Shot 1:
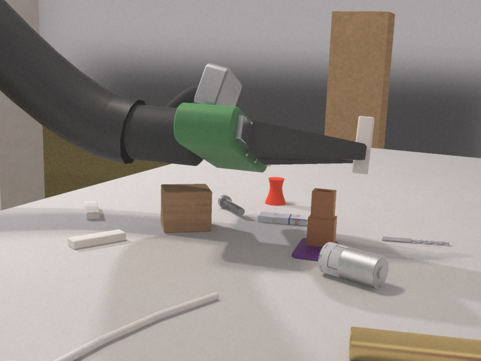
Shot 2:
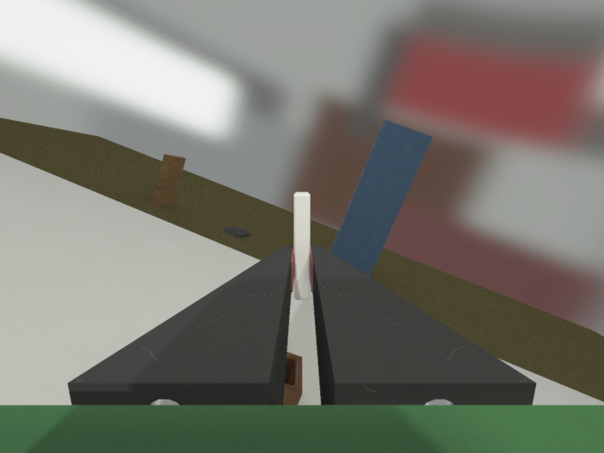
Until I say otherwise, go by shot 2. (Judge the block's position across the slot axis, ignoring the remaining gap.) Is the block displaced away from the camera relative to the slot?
Yes
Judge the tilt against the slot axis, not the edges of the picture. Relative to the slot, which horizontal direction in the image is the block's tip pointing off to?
Right
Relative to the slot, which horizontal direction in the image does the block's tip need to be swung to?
Left
